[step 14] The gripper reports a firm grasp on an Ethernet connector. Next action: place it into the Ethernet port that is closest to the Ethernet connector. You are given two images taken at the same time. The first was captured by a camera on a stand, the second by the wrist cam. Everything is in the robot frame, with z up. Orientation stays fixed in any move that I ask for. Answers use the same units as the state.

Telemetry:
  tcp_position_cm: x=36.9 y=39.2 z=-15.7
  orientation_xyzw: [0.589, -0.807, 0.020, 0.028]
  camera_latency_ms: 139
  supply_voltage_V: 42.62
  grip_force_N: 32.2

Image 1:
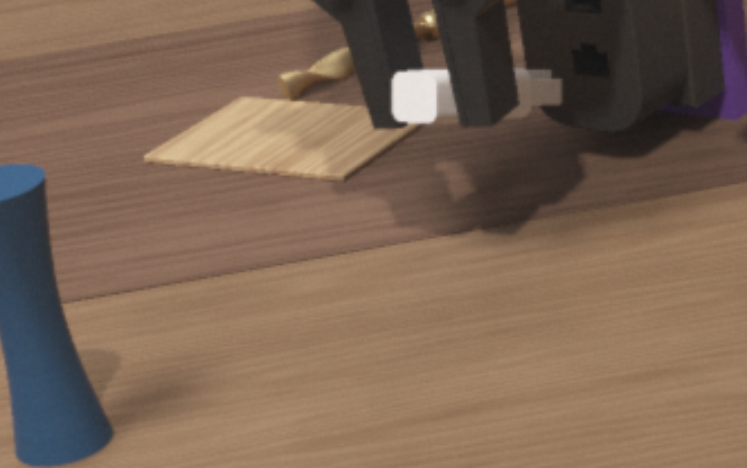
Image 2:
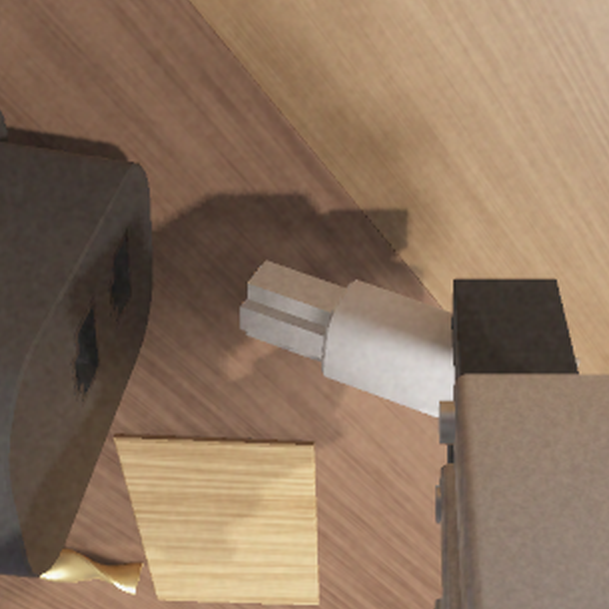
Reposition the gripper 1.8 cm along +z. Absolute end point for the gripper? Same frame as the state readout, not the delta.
x=36.9 y=39.2 z=-13.9
